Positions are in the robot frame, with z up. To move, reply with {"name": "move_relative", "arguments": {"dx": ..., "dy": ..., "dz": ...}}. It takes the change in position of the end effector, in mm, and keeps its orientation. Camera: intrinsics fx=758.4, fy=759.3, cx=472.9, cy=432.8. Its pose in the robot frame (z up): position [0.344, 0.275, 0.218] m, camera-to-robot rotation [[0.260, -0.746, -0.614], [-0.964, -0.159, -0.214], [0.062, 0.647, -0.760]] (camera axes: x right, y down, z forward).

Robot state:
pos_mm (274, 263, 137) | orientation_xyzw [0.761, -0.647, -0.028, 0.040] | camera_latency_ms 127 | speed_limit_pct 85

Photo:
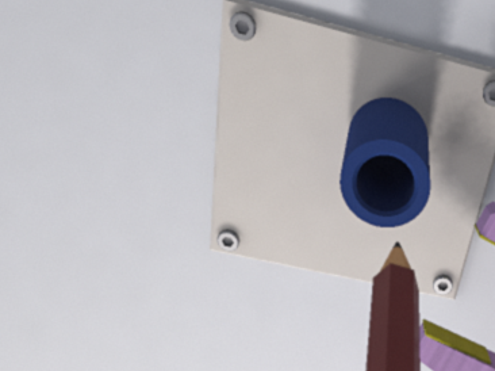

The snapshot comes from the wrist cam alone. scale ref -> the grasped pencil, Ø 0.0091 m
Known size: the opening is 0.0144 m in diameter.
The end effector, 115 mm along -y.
{"name": "move_relative", "arguments": {"dx": 0, "dy": -115, "dz": 0}}
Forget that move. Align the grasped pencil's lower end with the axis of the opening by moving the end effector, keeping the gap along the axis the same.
{"name": "move_relative", "arguments": {"dx": -4, "dy": 3, "dz": 0}}
